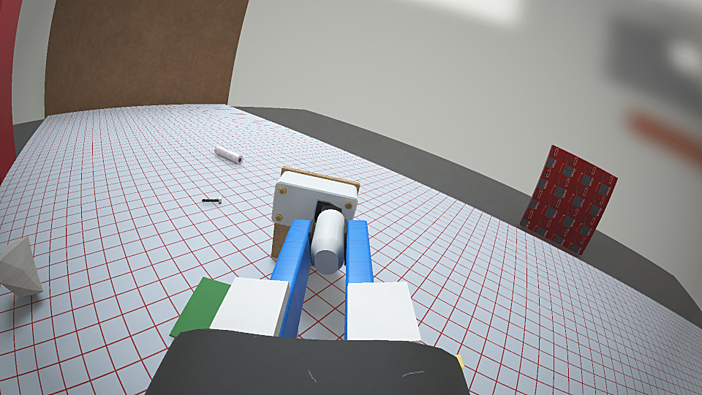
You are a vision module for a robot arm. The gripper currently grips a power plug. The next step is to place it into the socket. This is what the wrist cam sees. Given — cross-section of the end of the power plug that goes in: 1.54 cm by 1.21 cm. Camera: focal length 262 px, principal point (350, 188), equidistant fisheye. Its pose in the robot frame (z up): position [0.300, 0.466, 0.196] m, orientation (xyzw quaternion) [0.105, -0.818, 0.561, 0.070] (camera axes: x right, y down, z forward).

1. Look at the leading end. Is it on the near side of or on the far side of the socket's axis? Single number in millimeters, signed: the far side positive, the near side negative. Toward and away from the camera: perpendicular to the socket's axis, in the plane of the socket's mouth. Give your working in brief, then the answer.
Leading end at (332, 216), socket at (325, 213)
Gap along the axis ≈ 0.3 mm
Pushed straight in, it lands at (332, 215)
Its miss has a component of 1.4 px to the far side
Scale that way ≈ 1.37 px/mm
Offset = 1.4 / 1.37 = 1.0 mm
=> 1.0
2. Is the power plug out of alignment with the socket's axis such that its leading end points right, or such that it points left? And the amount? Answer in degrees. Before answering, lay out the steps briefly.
Leading end at (332, 216)
30 mm back along its center line: (329, 241)
If it were straight, that would be at (329, 241)
The difference has a component of 0.7 px left
At about 1.84 px/mm, that's 0.7 / 1.84 = 0.4 mm
Its back end leans asin(0.4 / 30) = 1° that way, so its leading end points right
=> right, 1°
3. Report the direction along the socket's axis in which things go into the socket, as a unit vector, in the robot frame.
[0.11, -0.99, 0.00]
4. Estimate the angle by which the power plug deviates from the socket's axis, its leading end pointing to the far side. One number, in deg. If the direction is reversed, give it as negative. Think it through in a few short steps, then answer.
If it were straight, the power plug would be seen about 28° from end-on
It's seen about 28° from end-on
Its back end leans 28 - 28 = 0°
=> 0
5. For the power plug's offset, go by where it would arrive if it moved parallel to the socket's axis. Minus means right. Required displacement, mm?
5.1 mm
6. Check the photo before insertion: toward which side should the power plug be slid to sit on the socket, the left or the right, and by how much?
The left, 5.1 mm
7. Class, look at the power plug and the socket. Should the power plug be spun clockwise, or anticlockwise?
clockwise
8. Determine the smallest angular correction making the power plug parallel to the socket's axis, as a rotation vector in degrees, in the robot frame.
[0, 0, 1]
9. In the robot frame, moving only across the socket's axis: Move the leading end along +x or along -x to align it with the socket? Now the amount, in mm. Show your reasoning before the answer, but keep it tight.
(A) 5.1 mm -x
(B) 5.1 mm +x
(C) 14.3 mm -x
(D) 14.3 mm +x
Move right ≈ -5.1 mm, along [-0.99, -0.11, 0.08]
Move to the far side ≈ -1.0 mm, along [-0.08, -0.01, -1.00]
x: -5.1 × -0.99 + -1.0 × -0.08 = 5.1 mm
=> B
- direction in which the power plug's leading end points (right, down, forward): [0.00, -0.36, 0.93]
